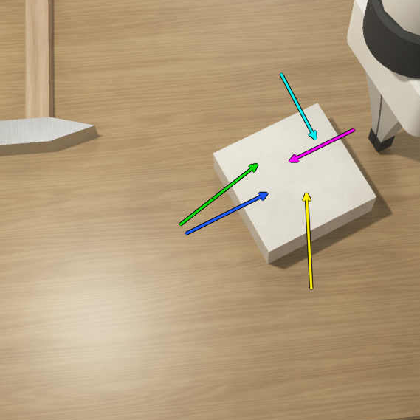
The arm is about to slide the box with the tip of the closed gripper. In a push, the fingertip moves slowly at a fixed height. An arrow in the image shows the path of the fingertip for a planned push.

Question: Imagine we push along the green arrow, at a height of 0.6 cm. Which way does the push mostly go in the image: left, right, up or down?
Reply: right

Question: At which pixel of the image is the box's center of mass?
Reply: (292, 182)

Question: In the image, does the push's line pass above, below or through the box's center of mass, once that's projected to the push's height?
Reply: Above it

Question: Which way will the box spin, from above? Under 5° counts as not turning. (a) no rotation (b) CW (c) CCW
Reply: b
